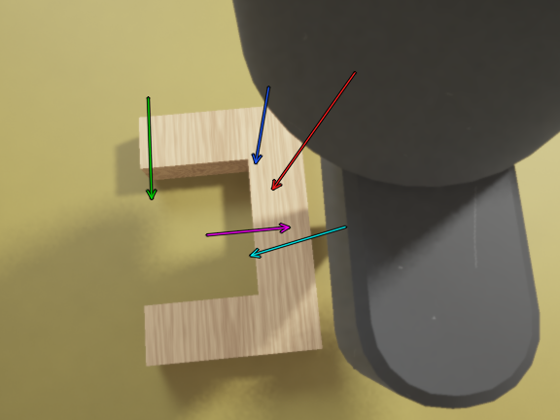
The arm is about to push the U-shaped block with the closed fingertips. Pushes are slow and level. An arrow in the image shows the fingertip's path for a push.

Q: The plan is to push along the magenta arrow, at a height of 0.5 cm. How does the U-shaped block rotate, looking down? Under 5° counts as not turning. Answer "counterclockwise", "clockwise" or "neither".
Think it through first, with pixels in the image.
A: The push goes from [207, 235] to [288, 227].
In the image, it goes mostly right.
The center of mass is at [244, 229].
The push's line passes through the center of mass.
Pushing right, through the center of mass, slides it with almost no turn.
Answer: neither
